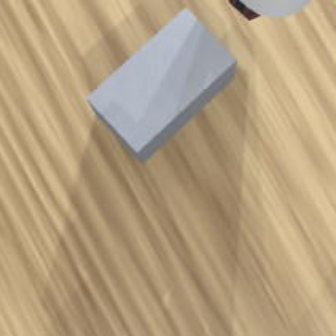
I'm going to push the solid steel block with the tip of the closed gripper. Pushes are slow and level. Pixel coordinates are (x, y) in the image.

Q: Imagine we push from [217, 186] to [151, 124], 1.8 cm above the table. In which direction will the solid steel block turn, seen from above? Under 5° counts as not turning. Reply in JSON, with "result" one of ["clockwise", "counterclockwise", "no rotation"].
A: {"result": "clockwise"}
